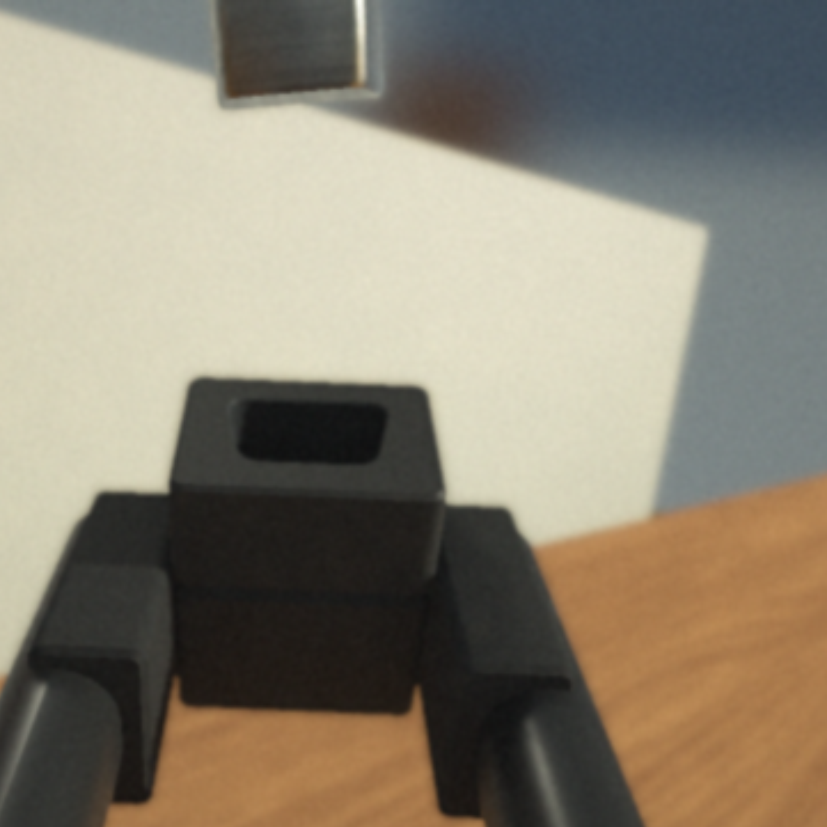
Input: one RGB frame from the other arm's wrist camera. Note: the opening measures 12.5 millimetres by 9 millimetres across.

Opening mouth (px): (308, 429)
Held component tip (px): (297, 99)
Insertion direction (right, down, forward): [-0.03, 0.79, 0.61]
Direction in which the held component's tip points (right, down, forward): [0.07, 0.95, 0.30]
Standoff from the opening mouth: 23.5 mm
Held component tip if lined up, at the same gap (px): (325, 106)

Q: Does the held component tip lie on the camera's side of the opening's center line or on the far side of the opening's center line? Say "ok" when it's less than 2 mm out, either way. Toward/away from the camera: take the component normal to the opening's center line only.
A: ok

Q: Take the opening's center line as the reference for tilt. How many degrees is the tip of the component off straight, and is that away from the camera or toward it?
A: 20°, toward the camera

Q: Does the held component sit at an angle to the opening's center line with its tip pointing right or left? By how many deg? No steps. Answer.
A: Right, 6°

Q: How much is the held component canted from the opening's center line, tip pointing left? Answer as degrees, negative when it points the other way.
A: -6

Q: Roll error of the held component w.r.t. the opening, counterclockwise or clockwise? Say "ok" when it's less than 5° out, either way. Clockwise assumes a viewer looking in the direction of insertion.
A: ok
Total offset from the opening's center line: 2.2 mm
